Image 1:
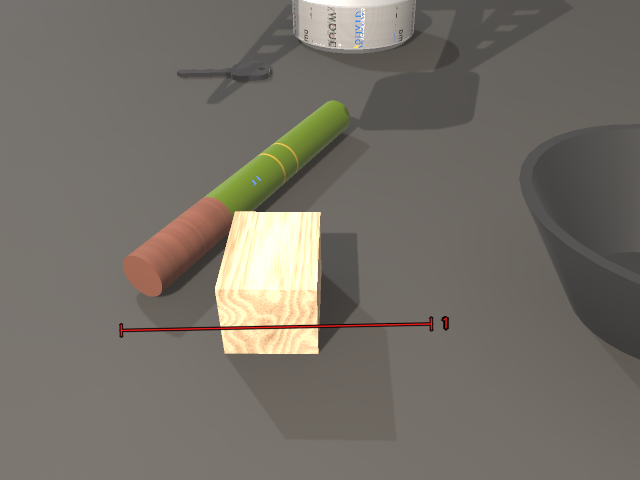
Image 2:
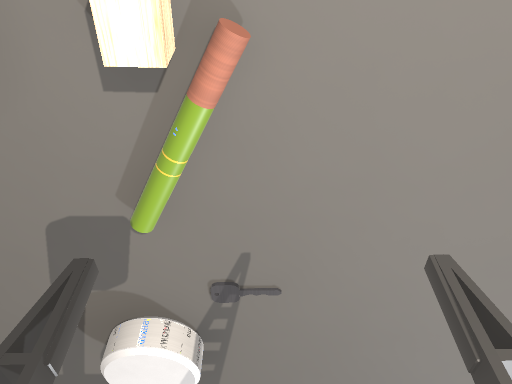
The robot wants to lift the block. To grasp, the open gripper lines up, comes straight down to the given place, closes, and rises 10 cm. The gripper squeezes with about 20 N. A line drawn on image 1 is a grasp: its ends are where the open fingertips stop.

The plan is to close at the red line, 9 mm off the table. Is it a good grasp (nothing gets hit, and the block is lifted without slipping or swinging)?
Yes
